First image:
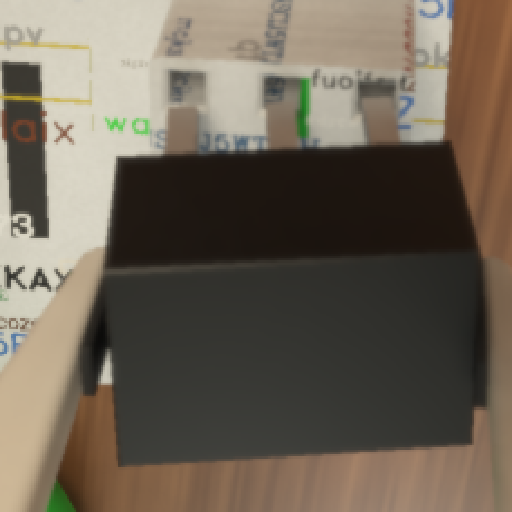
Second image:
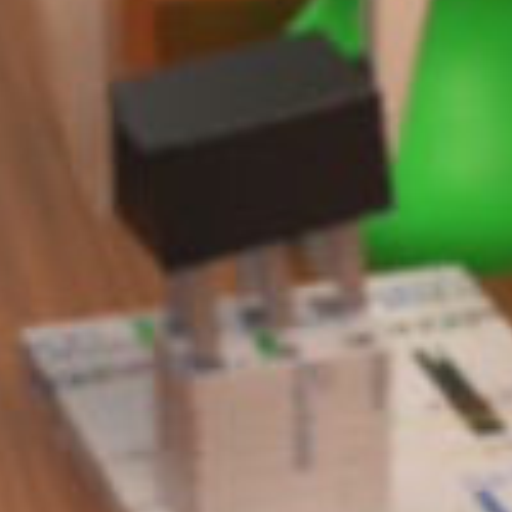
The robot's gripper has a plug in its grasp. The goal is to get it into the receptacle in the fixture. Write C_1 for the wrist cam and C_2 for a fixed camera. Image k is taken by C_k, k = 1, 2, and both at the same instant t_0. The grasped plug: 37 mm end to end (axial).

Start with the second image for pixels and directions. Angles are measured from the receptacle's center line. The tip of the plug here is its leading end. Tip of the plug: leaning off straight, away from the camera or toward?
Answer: Away
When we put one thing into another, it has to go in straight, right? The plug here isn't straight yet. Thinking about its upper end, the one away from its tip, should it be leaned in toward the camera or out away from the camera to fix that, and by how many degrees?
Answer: Out away from the camera, 3 degrees.
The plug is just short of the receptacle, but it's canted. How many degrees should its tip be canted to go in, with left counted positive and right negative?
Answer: +7°
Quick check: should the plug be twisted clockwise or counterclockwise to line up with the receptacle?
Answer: clockwise
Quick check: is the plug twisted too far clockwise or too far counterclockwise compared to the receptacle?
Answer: counterclockwise
